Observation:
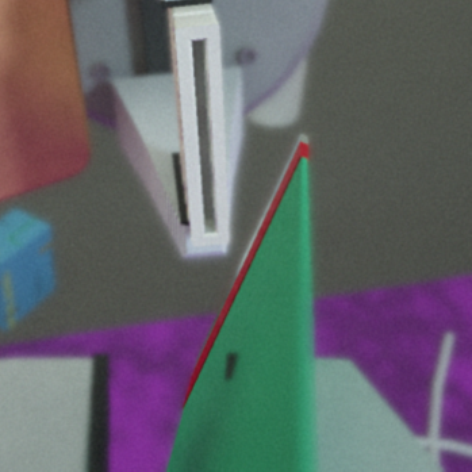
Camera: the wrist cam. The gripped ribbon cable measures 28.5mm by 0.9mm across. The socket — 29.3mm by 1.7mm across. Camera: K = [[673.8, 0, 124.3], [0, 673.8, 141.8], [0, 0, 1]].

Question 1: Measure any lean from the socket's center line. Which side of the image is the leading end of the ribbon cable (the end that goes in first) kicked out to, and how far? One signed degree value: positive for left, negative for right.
-10.0°
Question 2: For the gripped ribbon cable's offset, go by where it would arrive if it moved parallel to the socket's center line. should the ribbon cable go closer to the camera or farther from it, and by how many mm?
closer to the camera, 3 mm
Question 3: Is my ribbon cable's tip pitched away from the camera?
Yes.
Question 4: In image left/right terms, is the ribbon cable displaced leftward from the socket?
No
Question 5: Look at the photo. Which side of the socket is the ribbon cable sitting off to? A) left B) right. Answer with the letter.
B
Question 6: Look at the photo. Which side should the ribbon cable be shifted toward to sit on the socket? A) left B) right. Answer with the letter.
A
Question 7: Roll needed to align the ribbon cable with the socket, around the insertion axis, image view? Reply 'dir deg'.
ccw 25.0
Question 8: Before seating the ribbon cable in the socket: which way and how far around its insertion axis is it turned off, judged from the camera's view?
clockwise 25.0°
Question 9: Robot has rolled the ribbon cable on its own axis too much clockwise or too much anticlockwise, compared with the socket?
clockwise
